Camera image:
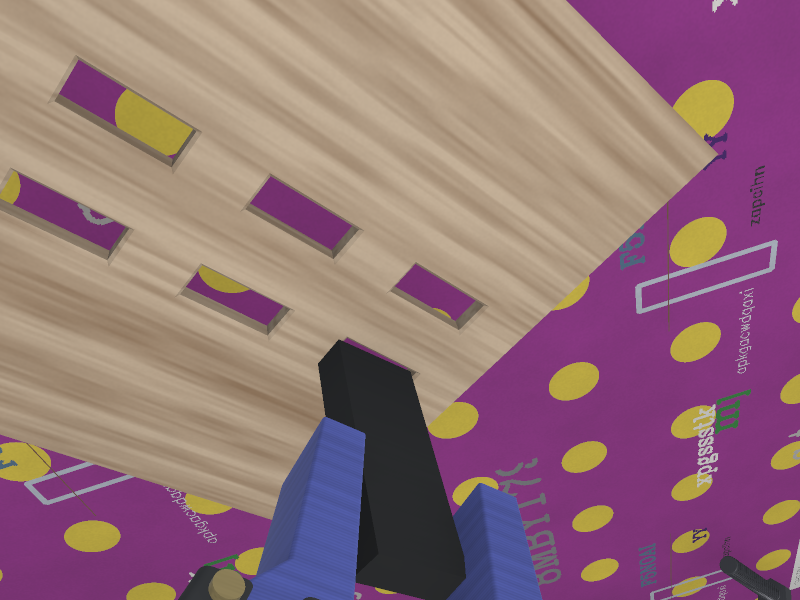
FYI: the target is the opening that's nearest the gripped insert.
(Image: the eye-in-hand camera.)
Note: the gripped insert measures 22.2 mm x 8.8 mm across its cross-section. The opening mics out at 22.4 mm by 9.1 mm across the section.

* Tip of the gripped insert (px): (365, 367)
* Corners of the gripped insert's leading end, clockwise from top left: (338, 339), (410, 371), (389, 393), (317, 363)
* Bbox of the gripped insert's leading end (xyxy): [317, 339, 410, 393]
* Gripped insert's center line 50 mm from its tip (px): (403, 543)
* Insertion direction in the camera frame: [-0.19, -0.61, 0.77]
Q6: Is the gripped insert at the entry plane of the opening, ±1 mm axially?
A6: Yes
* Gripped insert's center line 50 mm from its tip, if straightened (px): (403, 543)
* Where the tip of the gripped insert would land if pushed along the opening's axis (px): (365, 367)
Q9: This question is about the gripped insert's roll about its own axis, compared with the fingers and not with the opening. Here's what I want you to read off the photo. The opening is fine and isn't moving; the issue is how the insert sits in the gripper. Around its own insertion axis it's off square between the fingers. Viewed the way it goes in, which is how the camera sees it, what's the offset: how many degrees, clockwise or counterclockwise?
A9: 9 degrees clockwise
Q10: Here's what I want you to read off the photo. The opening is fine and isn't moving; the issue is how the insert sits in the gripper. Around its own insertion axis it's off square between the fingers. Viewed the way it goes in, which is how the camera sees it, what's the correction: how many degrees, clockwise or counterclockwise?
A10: 9 degrees counterclockwise
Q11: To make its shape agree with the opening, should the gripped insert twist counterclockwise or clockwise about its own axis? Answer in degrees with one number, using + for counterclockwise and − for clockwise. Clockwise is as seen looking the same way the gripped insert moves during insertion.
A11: -2
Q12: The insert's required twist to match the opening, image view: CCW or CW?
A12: CW
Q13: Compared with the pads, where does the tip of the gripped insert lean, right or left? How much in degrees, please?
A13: Left, 14°
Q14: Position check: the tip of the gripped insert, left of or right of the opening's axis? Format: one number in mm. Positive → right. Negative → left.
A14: -1.5
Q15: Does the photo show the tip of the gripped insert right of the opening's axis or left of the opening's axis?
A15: Left
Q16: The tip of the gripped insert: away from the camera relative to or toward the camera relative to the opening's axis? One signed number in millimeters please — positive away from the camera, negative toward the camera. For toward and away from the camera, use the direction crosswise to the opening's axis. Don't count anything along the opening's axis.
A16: -1.3
